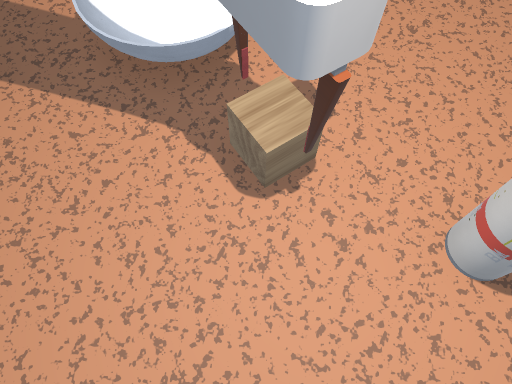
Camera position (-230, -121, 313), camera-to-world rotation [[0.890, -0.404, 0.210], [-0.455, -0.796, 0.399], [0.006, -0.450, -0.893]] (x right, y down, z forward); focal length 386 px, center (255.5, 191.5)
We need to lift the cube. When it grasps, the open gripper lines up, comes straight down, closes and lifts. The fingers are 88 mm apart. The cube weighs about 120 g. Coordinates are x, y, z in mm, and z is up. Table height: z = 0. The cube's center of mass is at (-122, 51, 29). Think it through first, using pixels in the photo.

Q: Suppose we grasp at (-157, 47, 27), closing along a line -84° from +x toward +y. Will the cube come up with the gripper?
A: Open fingertips: (214, 118) and (268, 190)
Their height above the table: 27 mm
Way in: clear.
Between the pads: nothing. They close 3 mm to the side of it.
Answer: No
